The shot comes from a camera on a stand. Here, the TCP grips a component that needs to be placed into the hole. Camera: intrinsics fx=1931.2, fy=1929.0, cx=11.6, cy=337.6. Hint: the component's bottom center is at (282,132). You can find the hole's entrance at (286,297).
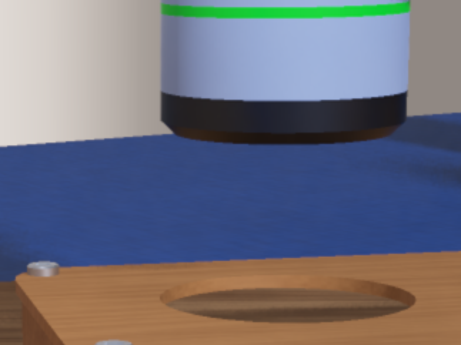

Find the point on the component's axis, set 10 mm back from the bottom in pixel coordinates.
(283,67)
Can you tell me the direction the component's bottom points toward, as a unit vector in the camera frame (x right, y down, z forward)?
[0.01, 0.98, 0.22]
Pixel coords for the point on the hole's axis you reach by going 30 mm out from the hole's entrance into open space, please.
(289,107)
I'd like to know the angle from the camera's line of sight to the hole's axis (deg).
79
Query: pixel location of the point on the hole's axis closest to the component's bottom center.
(288,132)
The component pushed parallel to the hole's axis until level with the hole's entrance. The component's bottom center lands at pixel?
(280,297)
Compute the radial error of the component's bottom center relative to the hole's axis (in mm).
1.0
